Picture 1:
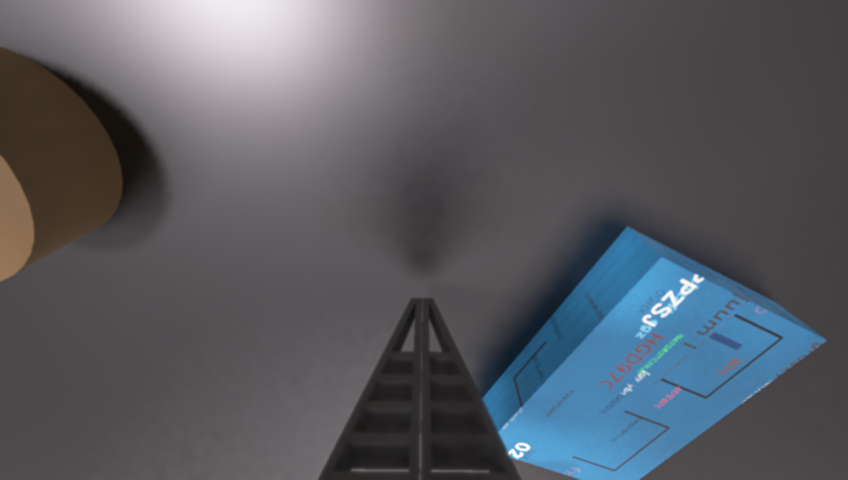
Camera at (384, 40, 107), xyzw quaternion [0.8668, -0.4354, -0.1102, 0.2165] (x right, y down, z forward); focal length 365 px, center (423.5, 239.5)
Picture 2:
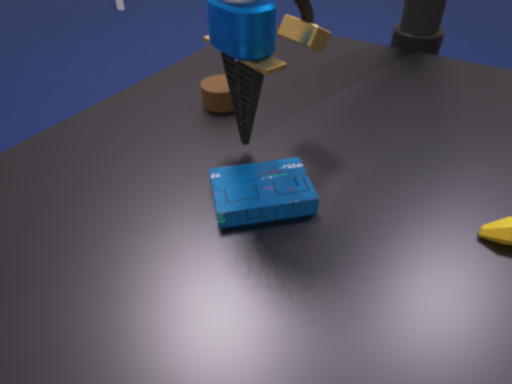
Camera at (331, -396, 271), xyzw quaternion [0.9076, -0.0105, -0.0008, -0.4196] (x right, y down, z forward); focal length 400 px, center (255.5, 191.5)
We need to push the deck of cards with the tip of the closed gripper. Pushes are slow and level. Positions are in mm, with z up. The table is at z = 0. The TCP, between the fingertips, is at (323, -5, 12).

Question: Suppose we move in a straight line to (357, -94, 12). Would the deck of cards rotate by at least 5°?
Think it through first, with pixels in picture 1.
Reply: The push goes from (422, 305) to (677, 364).
In picture 1, it goes mostly right.
The center of mass is at (624, 377). Projected to the push's height, it's at (627, 383).
The push's line passes above the center of mass.
Pushing right, above the center of mass, turns it clockwise.
Answer: Yes.
